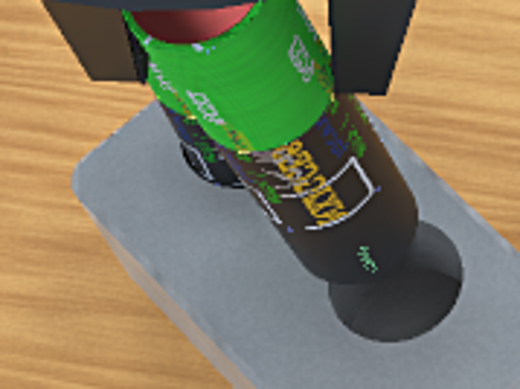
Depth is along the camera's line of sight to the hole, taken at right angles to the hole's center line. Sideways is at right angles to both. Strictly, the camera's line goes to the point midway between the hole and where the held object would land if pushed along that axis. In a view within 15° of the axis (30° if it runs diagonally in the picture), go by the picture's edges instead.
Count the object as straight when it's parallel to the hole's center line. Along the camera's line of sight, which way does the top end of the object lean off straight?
Away from the camera
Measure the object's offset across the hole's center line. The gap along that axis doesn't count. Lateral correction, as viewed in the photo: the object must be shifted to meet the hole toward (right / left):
Right
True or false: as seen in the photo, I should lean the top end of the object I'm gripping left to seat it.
False
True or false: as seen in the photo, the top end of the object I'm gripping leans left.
True
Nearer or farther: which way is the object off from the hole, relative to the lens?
Farther
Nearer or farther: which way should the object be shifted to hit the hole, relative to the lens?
Nearer
